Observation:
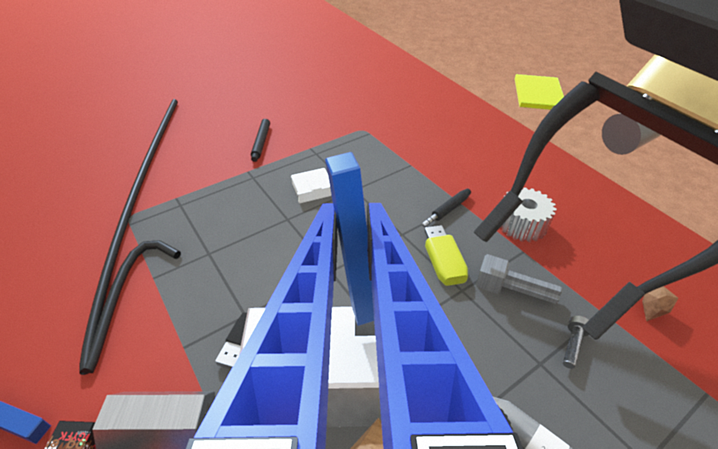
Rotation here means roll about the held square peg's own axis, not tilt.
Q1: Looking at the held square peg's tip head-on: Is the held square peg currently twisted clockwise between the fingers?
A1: yes
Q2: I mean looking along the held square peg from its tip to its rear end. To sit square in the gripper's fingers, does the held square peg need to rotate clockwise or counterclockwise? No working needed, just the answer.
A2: counterclockwise
